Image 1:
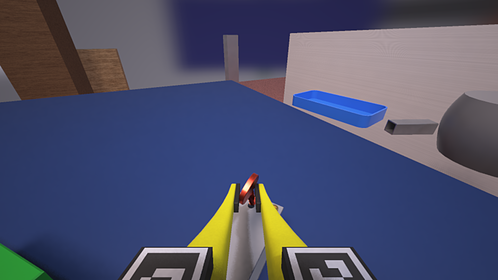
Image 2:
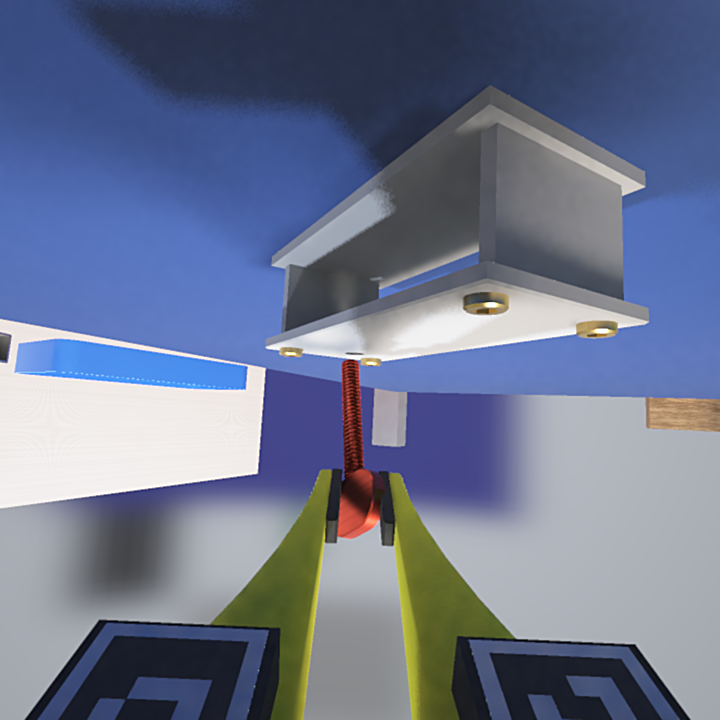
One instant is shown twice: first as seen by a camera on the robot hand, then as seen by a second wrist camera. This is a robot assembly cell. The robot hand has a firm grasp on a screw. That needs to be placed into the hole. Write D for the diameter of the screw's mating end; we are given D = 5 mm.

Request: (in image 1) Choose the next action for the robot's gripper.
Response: Tilt the screw's rear end 3° right and 31° farther from the camera, pivoting on its tip. Shift the screw 1.1 mm left and 0.7 mm closer to the camera. Then guide it straight in.
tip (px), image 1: [252, 202]
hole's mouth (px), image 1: [251, 205]
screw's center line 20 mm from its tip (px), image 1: [251, 196]
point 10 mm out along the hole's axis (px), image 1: [251, 196]
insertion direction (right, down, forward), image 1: [0.00, 0.87, 0.48]
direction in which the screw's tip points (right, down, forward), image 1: [0.08, 0.49, 0.87]
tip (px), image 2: [350, 363]
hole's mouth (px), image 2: [354, 353]
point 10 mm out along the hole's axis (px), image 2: [352, 389]
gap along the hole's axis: 2.8 mm
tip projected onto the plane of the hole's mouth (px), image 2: [350, 353]
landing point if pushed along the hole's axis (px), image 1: [252, 204]

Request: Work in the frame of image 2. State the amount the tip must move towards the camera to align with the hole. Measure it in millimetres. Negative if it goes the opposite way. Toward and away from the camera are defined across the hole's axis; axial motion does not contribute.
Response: +0.6

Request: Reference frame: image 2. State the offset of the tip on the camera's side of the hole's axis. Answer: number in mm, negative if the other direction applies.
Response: -0.6
